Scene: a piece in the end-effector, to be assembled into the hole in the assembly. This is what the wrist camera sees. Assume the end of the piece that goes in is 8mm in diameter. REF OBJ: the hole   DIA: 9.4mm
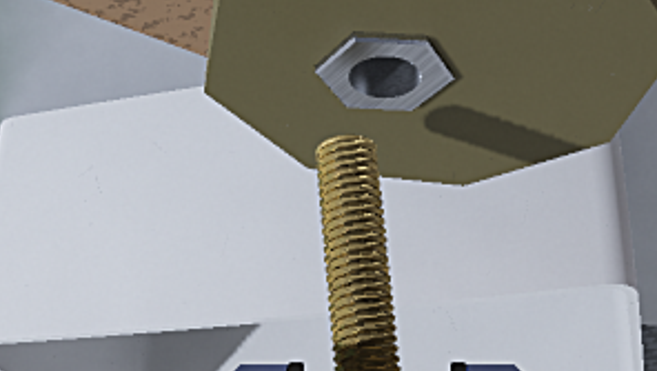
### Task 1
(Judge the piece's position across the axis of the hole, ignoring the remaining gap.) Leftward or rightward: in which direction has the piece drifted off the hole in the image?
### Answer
Leftward
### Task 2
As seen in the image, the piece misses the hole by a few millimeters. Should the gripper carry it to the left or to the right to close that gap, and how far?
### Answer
To the right, 4.9 mm
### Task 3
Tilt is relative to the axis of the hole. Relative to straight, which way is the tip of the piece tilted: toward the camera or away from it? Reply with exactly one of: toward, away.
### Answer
toward
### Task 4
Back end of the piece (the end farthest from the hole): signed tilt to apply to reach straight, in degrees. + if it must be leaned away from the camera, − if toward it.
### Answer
-3°
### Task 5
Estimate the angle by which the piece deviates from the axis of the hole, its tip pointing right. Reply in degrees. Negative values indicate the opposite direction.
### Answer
-6
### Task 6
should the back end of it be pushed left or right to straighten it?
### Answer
left
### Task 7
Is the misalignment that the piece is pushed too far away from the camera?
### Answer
Yes
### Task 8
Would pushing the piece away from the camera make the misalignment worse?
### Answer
Yes
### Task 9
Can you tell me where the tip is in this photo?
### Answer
(345, 148)
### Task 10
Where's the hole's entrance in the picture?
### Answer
(384, 77)
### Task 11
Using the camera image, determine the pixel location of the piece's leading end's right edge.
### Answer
(375, 146)
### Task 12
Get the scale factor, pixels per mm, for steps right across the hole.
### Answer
7.8
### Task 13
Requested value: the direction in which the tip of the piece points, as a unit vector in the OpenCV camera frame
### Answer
[-0.10, -0.89, 0.44]
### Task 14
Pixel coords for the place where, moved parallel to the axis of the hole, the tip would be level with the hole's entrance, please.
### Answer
(346, 94)
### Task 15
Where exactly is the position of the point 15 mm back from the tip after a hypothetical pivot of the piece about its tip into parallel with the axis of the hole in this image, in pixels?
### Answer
(344, 254)
